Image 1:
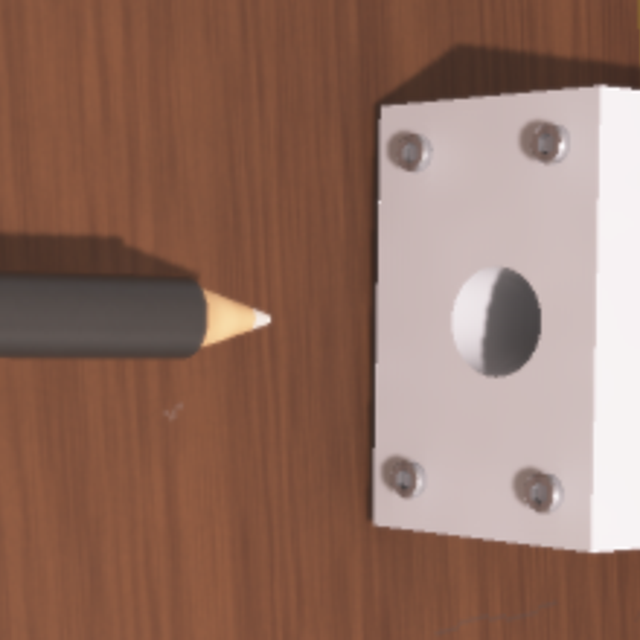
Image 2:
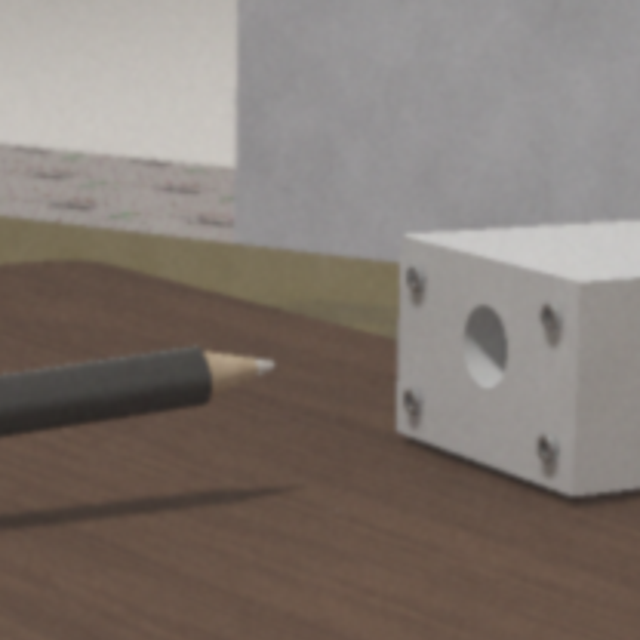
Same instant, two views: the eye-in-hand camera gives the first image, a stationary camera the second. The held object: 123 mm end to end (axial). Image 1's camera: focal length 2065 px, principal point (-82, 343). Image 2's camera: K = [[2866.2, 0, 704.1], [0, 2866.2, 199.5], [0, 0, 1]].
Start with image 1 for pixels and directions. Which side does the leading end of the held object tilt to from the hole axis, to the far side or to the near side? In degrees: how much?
3° to the near side
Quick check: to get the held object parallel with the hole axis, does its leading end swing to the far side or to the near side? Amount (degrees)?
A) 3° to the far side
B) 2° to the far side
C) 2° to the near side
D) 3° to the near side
A
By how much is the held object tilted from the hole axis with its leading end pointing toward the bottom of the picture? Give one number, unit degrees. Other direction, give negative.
0
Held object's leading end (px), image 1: (268, 319)
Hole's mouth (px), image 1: (496, 321)
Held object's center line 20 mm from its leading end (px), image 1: (100, 316)
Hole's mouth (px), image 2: (485, 346)
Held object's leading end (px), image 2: (272, 365)
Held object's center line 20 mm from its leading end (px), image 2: (131, 386)
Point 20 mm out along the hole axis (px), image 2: (358, 356)
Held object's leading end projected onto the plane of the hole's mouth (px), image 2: (485, 346)
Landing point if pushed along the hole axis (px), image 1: (495, 321)
